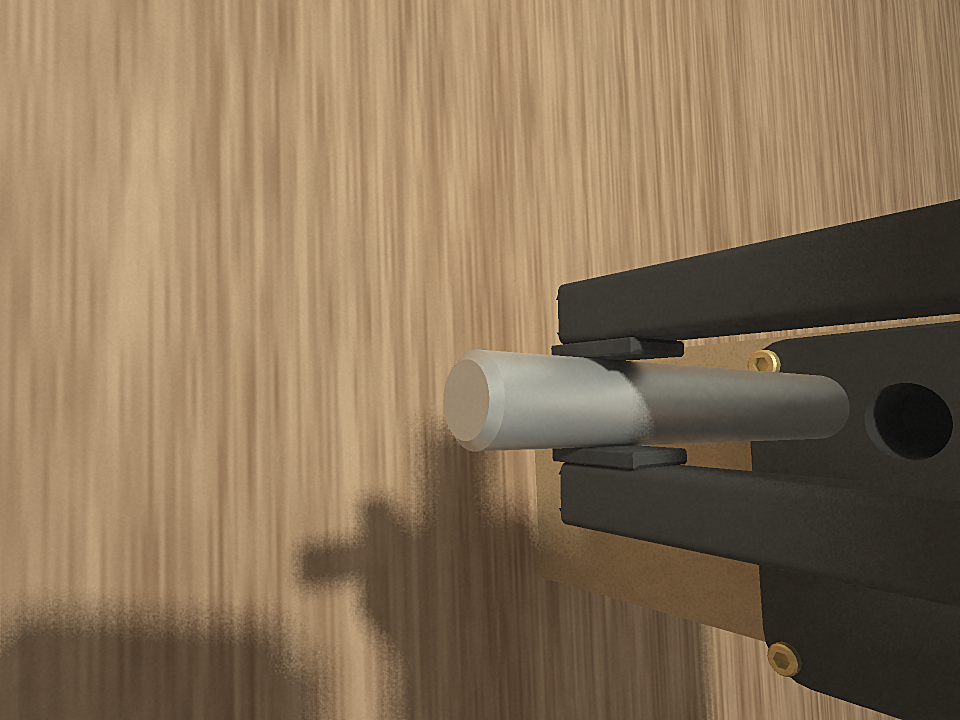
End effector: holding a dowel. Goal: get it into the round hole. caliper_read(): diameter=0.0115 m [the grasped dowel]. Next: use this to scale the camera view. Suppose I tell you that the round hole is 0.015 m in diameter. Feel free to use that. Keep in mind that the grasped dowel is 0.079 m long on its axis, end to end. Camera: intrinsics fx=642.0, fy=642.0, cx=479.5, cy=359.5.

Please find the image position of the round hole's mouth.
(906,421)
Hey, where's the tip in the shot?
(819,407)
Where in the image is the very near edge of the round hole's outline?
(952,418)
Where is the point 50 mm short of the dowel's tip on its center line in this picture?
(637,403)
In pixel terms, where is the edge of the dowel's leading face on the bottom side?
(823,432)
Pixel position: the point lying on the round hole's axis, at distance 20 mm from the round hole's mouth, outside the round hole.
(859,427)
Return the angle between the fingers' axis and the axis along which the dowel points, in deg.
91 deg
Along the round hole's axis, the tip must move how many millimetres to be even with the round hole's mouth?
19.2 mm
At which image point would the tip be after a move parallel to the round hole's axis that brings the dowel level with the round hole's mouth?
(866,403)
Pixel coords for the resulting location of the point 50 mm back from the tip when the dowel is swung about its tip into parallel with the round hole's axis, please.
(642,419)
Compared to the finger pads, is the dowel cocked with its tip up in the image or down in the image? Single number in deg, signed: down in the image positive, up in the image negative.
1
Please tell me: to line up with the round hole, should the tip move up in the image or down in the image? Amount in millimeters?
down, 4.3 mm
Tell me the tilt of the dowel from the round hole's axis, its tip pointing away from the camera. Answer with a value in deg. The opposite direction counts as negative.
-1
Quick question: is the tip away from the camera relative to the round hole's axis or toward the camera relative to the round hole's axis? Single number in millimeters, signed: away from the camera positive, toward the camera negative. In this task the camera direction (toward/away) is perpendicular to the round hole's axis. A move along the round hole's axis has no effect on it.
6.6
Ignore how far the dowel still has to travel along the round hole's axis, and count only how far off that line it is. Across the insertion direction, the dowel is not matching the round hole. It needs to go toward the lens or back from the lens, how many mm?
Toward the lens, 6.6 mm.
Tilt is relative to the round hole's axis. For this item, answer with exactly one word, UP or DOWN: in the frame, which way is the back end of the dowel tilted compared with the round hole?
UP
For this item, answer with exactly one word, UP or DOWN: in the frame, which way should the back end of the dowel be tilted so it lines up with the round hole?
DOWN
